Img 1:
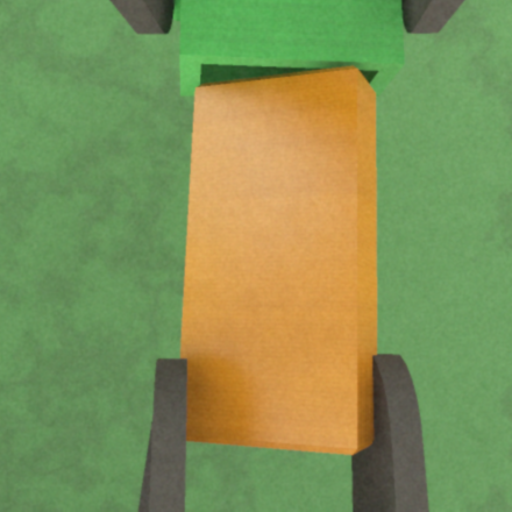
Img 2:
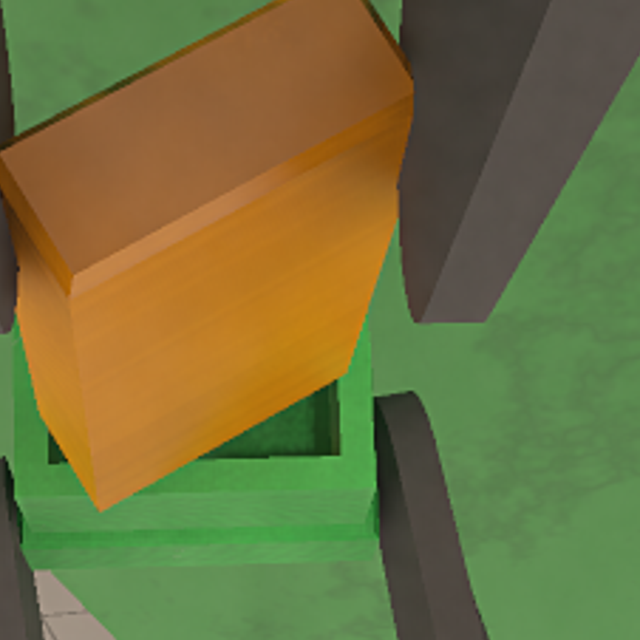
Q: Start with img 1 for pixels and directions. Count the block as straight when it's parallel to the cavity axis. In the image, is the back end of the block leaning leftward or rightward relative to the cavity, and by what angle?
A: Leftward, 2°
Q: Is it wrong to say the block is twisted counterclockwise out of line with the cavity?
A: No
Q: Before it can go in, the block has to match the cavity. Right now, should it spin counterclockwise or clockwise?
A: clockwise
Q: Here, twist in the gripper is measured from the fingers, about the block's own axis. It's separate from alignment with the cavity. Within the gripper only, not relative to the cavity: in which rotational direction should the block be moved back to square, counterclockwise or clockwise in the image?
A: Clockwise
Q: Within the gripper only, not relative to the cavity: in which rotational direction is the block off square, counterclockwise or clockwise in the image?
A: Counterclockwise
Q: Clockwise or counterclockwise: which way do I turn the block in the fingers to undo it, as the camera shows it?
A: clockwise
